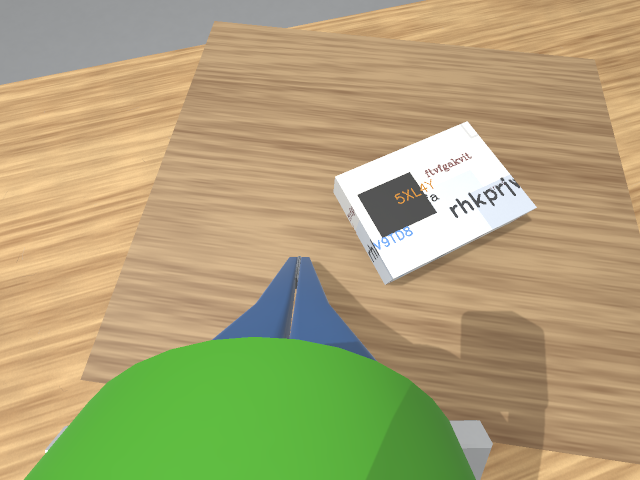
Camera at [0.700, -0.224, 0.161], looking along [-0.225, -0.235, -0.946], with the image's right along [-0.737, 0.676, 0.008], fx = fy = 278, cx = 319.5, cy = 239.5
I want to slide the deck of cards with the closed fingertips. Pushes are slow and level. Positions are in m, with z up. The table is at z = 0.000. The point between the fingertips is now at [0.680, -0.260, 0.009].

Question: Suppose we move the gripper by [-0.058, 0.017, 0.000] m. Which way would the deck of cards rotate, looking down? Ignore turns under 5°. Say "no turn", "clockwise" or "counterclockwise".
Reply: no turn
